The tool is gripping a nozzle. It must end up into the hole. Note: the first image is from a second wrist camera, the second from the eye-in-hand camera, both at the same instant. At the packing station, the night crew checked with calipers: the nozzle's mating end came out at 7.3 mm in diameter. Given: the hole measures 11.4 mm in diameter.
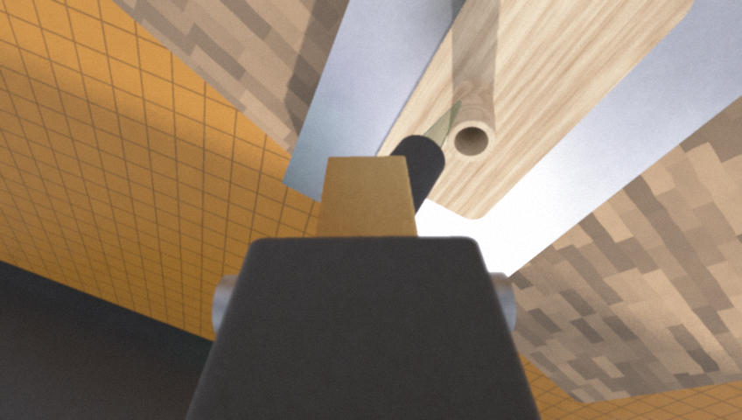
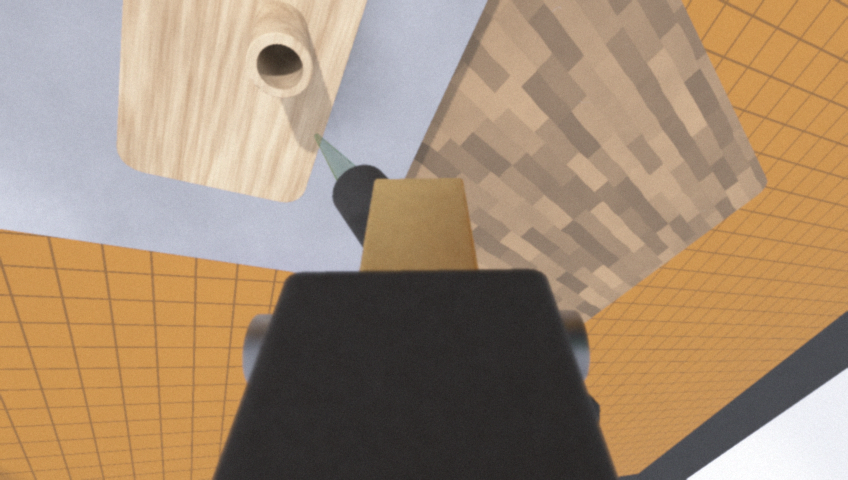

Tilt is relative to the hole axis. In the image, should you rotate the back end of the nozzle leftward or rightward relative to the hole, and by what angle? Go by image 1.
Rightward, 15°
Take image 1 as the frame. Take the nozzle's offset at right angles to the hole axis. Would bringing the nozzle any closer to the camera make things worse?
Yes
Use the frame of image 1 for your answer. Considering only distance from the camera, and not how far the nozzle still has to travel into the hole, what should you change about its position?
Move it farther from the camera
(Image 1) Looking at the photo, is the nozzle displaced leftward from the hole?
Yes
